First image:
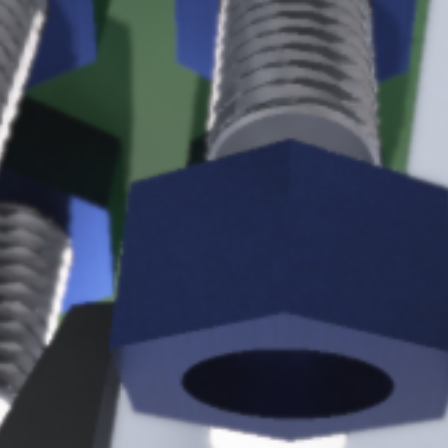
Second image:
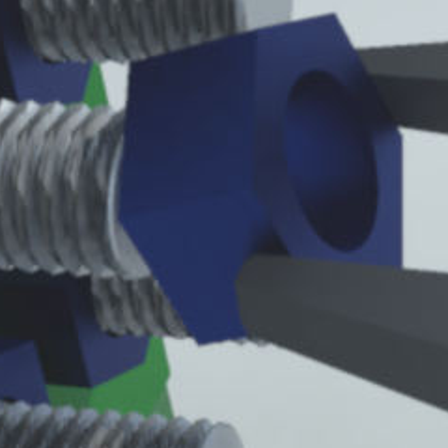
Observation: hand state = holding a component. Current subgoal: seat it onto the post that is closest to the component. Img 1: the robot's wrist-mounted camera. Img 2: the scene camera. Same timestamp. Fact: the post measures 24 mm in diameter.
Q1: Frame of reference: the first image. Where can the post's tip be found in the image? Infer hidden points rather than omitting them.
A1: [293, 175]
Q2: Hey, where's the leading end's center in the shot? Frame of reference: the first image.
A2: [291, 224]
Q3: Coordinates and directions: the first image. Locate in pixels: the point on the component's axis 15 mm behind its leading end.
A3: [288, 340]
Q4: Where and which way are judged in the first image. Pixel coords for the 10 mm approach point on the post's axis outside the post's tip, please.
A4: [293, 231]
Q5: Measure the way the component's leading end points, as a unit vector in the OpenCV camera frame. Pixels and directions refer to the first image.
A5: [0.02, -0.78, 0.62]
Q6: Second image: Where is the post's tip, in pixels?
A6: [152, 193]
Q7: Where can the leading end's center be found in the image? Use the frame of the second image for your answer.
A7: [204, 190]
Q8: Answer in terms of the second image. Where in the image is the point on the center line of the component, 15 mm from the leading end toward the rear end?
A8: [298, 168]
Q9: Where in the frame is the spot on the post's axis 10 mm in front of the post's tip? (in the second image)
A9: [220, 198]
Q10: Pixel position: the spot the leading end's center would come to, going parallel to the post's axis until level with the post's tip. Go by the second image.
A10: [151, 186]
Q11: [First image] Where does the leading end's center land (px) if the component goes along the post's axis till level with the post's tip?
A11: [292, 181]
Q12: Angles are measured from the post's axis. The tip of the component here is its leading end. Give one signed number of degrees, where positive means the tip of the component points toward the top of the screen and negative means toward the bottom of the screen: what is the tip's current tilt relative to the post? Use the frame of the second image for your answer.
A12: -14
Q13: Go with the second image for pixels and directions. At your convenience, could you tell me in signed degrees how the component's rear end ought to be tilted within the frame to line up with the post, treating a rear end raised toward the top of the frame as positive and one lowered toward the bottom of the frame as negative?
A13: -14°
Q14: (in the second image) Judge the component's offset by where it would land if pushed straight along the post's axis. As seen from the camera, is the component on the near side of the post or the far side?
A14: near
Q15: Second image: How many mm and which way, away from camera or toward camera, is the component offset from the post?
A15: 0.6 mm toward the camera.
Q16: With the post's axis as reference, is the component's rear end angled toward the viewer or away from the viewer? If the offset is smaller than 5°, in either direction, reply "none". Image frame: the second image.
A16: Toward
